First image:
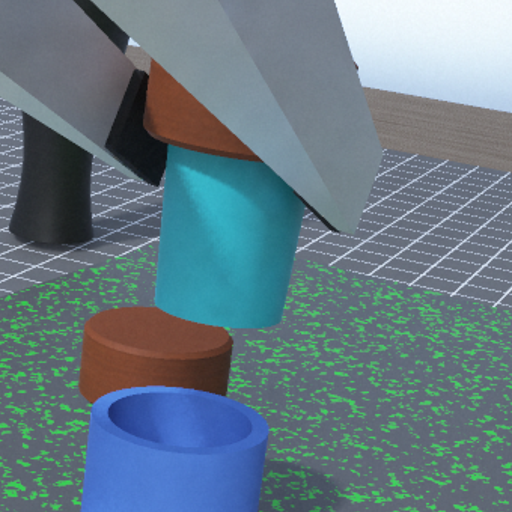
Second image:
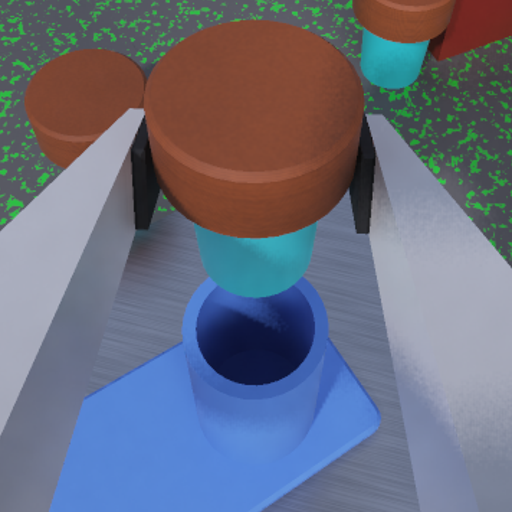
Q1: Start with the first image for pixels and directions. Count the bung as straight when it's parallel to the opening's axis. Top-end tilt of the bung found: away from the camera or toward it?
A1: The top end is tilted 2.7° away from the camera.

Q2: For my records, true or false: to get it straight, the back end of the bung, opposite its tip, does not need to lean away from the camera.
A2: True

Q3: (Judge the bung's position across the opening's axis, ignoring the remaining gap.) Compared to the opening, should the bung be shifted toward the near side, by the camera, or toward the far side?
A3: Toward the near side, 6.9 mm.

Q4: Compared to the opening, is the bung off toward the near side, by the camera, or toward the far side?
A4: Toward the far side, 6.9 mm.

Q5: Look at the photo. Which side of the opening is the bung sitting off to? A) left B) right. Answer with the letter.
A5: B

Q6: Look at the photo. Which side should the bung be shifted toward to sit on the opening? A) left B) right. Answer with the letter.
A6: A
